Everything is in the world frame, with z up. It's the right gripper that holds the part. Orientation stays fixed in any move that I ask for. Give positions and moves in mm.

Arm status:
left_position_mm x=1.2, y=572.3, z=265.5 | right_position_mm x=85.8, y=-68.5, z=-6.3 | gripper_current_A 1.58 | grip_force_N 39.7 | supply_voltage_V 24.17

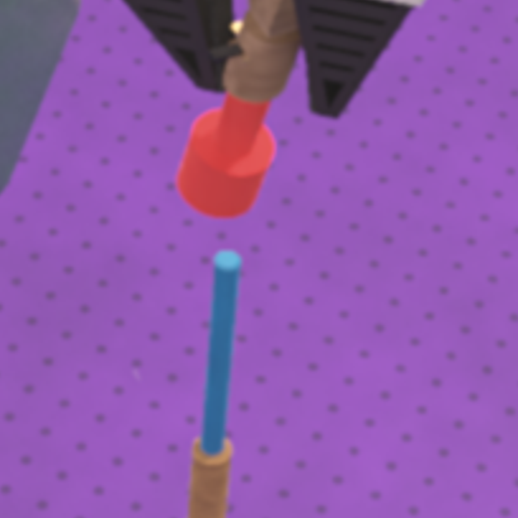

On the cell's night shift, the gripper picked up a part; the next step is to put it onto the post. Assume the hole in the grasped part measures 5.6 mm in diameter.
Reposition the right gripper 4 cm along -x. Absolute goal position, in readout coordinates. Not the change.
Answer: x=45.8, y=-68.5, z=-6.3
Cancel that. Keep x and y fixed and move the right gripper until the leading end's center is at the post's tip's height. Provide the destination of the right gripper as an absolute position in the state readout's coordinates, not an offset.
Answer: x=85.8, y=-68.5, z=-26.3
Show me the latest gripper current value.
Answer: 1.58 A
